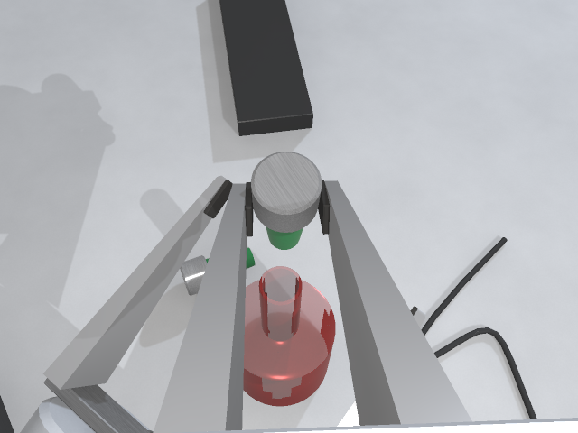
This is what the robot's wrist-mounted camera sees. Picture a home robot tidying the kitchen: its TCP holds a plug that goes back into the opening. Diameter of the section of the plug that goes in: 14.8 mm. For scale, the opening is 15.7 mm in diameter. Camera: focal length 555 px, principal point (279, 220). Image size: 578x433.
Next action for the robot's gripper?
Tilt the plug's back end 9° further from the camera, pivoting on its tip. Shift the plug 1.2 mm to the left. Then push it straight in.
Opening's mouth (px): (280, 284)
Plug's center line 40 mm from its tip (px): (286, 185)
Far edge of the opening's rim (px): (280, 268)
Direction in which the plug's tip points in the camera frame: [-0.01, 0.39, 0.92]
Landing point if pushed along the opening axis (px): (283, 285)
